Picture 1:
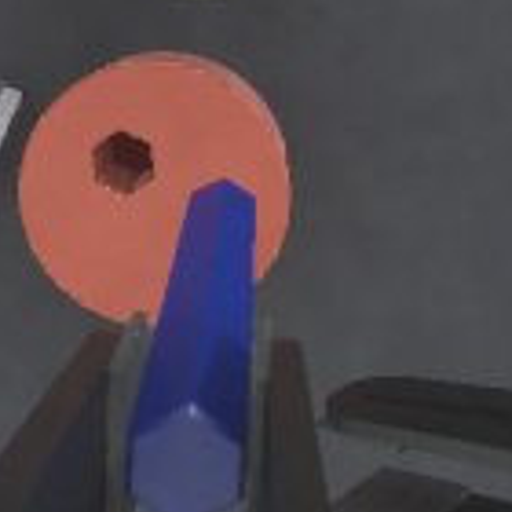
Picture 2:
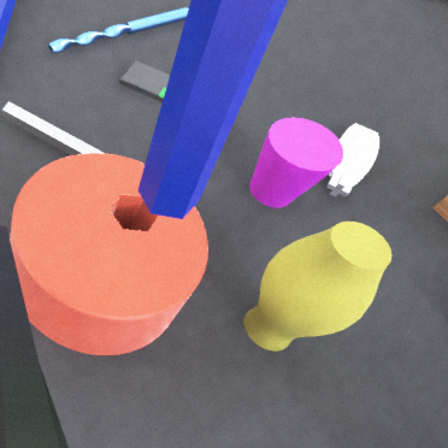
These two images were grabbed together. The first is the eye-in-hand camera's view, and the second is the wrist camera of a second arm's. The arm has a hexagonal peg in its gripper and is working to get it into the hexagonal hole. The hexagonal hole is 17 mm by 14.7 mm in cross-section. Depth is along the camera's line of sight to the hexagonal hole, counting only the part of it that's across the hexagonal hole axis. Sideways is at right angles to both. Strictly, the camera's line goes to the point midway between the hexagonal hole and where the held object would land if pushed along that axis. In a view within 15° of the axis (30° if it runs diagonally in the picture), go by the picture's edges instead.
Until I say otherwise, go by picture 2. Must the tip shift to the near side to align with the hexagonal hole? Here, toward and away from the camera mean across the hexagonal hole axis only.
No

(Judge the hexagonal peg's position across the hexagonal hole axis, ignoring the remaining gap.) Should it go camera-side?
No.

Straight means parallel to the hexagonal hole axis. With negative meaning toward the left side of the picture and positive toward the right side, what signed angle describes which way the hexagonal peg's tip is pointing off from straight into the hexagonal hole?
+4°

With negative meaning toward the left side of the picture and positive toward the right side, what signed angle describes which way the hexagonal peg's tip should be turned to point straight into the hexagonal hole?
-4°

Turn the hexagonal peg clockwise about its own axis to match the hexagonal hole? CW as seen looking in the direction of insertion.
No

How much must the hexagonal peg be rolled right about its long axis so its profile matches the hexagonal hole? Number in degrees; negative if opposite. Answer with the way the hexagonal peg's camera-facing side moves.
9
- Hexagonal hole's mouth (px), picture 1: (122, 163)
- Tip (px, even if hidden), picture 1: (222, 212)
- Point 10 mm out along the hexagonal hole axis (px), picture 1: (117, 171)
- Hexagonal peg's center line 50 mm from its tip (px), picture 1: (209, 304)
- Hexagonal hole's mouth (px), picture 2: (134, 212)
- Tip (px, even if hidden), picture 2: (167, 197)
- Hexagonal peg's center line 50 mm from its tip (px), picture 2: (223, 42)
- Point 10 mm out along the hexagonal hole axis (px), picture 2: (141, 196)
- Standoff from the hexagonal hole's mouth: 45.9 mm
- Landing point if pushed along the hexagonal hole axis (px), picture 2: (127, 278)
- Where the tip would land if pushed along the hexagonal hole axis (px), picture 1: (230, 171)

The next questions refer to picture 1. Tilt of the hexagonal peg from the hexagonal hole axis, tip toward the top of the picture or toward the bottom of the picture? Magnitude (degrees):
Up, 4 degrees

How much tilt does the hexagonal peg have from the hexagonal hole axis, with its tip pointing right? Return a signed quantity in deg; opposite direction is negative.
0
